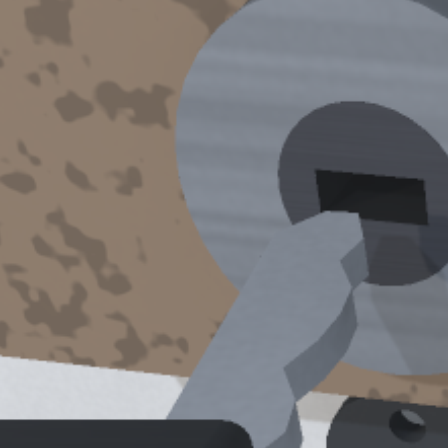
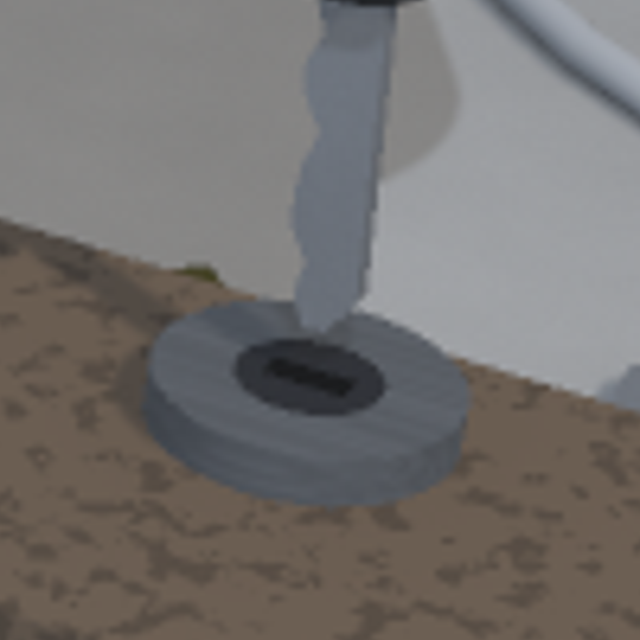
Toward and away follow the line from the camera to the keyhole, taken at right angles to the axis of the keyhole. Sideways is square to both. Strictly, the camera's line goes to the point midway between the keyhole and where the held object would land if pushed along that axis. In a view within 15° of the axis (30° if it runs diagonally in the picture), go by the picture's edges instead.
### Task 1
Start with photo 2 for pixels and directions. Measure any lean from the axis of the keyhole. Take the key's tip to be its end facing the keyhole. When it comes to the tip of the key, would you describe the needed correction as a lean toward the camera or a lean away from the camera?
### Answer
Away
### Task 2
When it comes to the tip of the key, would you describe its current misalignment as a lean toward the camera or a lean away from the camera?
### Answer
Toward
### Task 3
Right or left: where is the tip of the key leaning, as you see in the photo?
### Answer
right
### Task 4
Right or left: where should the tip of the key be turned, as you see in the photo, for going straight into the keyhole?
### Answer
left
